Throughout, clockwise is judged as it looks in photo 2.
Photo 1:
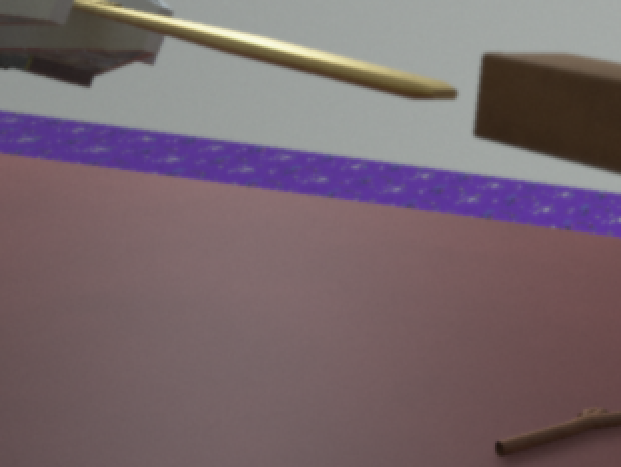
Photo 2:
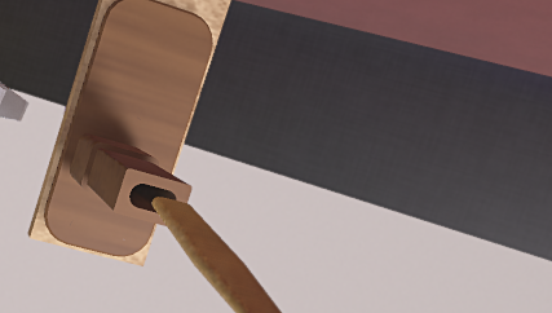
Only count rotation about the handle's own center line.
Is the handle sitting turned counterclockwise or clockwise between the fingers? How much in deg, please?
clockwise, 13°
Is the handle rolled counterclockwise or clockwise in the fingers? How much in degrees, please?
clockwise, 13°
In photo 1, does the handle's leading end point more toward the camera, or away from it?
toward
